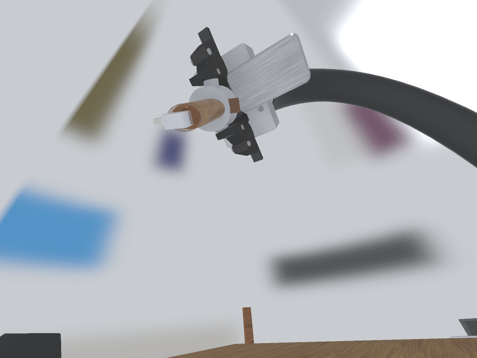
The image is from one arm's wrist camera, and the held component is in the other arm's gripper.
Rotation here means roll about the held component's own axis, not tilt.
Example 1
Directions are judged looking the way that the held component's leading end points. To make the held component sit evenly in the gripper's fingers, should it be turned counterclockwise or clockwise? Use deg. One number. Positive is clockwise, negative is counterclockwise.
17

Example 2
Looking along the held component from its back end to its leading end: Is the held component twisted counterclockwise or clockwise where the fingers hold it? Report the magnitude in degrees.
Counterclockwise, 17°

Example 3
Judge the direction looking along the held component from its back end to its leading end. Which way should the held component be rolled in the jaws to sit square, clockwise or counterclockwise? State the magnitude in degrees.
Clockwise, 17°

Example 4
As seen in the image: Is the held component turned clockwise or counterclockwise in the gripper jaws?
Clockwise

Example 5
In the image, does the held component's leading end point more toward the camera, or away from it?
Toward
